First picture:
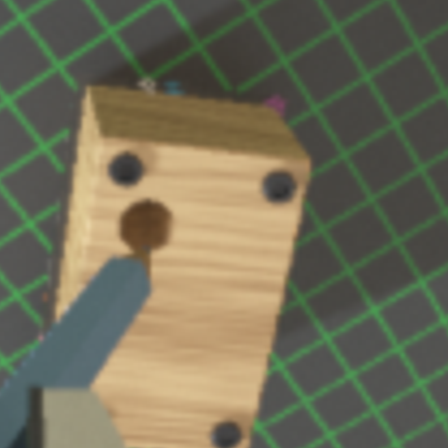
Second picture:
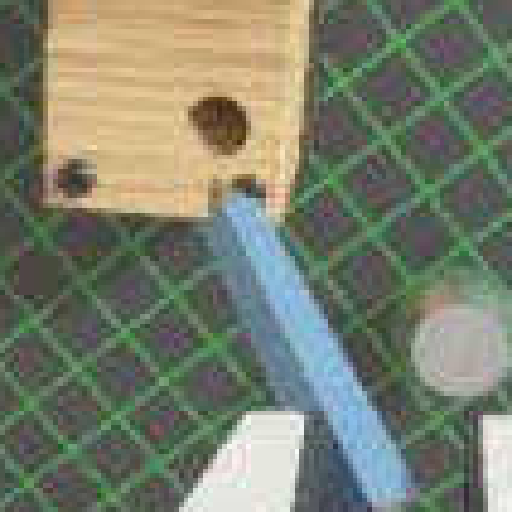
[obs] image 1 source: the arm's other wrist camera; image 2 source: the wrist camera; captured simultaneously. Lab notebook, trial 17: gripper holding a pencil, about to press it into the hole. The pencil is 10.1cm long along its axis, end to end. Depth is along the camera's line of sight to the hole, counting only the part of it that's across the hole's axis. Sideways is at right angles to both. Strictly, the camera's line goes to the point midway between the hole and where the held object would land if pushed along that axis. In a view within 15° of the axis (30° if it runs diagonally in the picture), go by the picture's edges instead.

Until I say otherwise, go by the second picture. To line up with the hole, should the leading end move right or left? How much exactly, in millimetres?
left, 2.9 mm
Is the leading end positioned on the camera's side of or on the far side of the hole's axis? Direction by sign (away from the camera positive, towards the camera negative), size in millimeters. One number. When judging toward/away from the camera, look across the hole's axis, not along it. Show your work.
The second picture: leading end at [213, 178], hole at [217, 126]
The first picture: leading end at [147, 249], hole at [146, 226]
Let g be the gap along the axis, d the offset away from the second picture's camera, and s the offset to the right in the second picture
s ≈ 2.9 mm
In the second picture it looks 7.2 mm out along the axis: 0.33 g + 0.94 d - 0.02 s = 7.2
In the first picture it looks 3.9 mm out along the axis: 0.39 g - 0.66 d - 0.65 s = 3.9
Solving: g = 17.5 mm, d = 1.6 mm
=> 1.6
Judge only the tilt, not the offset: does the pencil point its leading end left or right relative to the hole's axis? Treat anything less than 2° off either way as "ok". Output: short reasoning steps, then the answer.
Leading end at [213, 178]
50 mm back along its center line: [291, 338]
If it were straight, that would be at [150, 322]
The difference has a component of 136.1 px right
At about 8.5 px/mm, that's 136.1 / 8.5 = 16.0 mm
Its tail end leans asin(16.0 / 50) = 19° that way, so its leading end points left
=> left
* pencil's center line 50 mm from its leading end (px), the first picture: [65, 362]
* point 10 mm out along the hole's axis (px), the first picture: [152, 247]
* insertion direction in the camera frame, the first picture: [0.01, -0.44, 0.90]
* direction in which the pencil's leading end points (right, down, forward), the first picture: [0.33, -0.35, 0.88]
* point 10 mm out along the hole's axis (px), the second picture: [207, 146]
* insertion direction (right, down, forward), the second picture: [0.01, -0.44, 0.90]
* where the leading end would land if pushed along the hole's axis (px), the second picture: [229, 142]
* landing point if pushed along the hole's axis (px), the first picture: [137, 212]
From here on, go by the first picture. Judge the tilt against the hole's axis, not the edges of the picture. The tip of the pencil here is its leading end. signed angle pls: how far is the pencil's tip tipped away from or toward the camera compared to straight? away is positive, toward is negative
+10°
